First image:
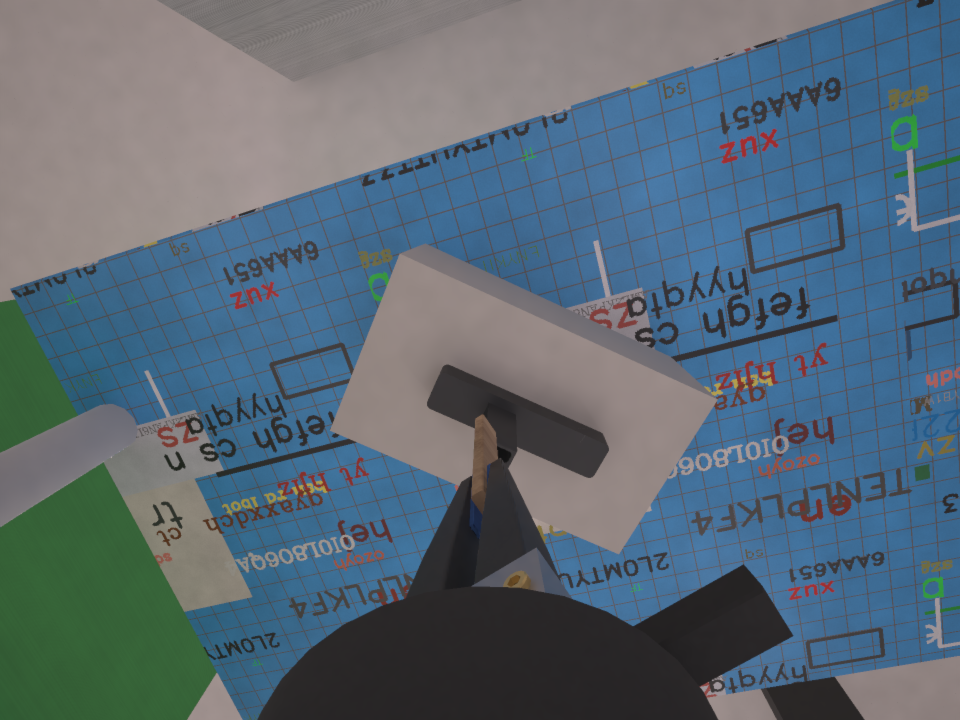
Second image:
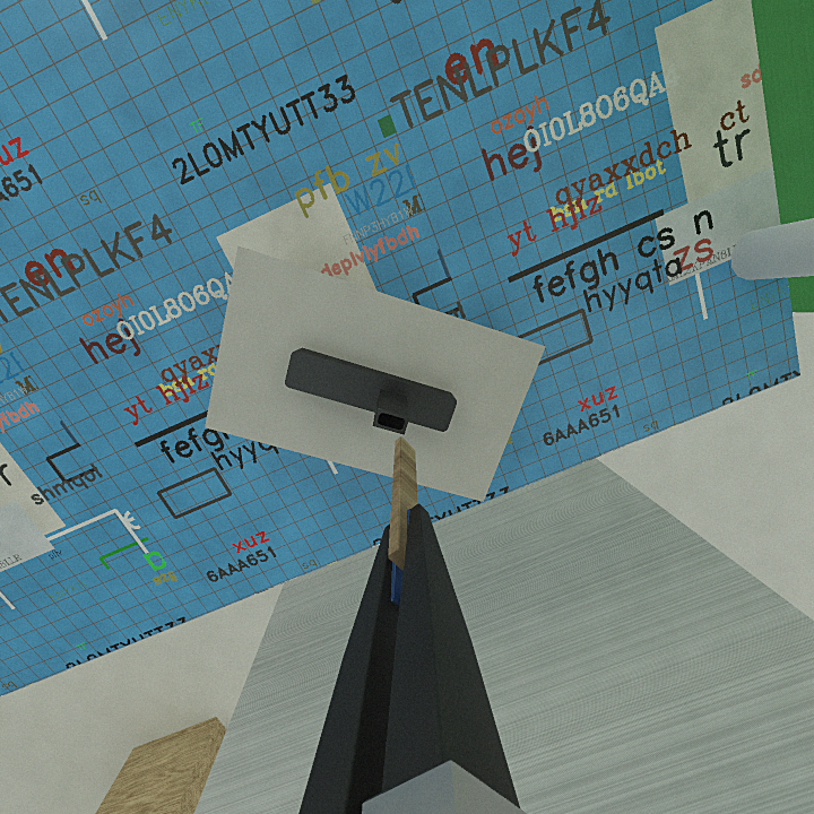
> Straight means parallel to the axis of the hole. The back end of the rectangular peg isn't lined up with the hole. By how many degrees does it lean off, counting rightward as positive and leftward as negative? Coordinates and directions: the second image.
-2°
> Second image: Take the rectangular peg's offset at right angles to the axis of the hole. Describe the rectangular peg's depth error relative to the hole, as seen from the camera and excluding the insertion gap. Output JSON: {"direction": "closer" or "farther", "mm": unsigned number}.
{"direction": "farther", "mm": 13}
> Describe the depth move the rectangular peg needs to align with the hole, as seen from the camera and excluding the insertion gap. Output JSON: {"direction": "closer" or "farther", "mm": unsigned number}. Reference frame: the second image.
{"direction": "closer", "mm": 13}
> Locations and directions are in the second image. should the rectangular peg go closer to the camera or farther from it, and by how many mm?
closer to the camera, 13 mm
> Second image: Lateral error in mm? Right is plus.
6 mm
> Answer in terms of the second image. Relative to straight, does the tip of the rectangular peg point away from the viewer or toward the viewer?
toward
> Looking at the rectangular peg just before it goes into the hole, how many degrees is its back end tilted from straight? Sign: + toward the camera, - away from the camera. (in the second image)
-6°
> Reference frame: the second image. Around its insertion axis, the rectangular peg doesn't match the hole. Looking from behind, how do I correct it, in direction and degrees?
Counter-clockwise by 32°
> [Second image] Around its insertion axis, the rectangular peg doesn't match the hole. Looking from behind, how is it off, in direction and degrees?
Clockwise by 32°
